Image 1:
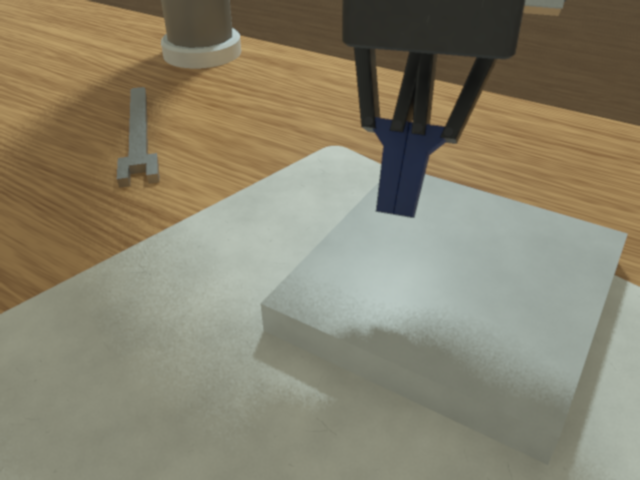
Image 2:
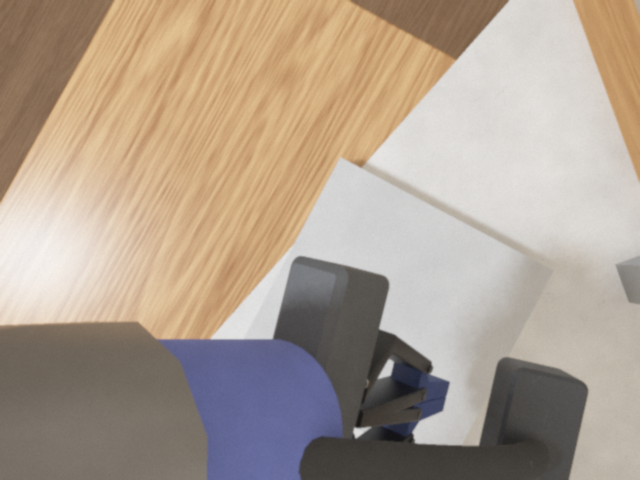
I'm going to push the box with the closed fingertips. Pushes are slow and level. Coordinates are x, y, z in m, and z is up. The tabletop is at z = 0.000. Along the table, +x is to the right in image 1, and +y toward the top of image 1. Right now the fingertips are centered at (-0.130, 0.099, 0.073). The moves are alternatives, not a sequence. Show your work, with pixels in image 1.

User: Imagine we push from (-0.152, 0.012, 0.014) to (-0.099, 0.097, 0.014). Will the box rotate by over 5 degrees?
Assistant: Center of mass: (453, 280)
Path: (359, 425) to (441, 297)
The line of the push goes through the center of mass.
That leaves almost no lever to turn it.
Answer: No

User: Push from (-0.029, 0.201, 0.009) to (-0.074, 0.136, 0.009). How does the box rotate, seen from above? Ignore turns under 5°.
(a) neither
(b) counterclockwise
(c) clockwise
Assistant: Center of mass: (453, 280)
Path: (514, 201) to (470, 260)
The line of the push goes through the center of mass.
That leaves almost no lever to turn it.
Answer: a

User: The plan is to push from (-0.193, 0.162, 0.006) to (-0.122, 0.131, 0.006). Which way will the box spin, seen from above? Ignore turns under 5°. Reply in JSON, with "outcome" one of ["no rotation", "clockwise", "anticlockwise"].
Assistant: Center of mass: (453, 280)
Path: (286, 239) to (394, 269)
Looking along the push, its line passes 0.001 m left of the center of mass.
That leaves almost no lever to turn it.
Answer: {"outcome": "no rotation"}

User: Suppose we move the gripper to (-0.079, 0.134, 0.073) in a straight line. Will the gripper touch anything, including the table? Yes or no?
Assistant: Path of the gripper's tip: (395, 214) to (478, 177)
Height above the table: 0.073 m to 0.073 m
Nothing is in the way.
Answer: No

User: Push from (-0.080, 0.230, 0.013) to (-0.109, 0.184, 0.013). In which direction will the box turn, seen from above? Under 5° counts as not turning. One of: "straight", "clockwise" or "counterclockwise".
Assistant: Center of mass: (453, 280)
Path: (437, 175) to (407, 211)
Looking along the push, its line passes 0.053 m right of the center of mass.
Pushing on the right turns it counterclockwise.
Answer: counterclockwise

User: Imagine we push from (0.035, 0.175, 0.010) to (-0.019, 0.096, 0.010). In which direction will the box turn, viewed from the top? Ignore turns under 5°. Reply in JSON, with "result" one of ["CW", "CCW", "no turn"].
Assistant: Center of mass: (453, 280)
Path: (617, 221) to (577, 302)
Looking along the push, its line passes 0.068 m left of the center of mass.
Pushing on the left turns it clockwise.
Answer: {"result": "CW"}
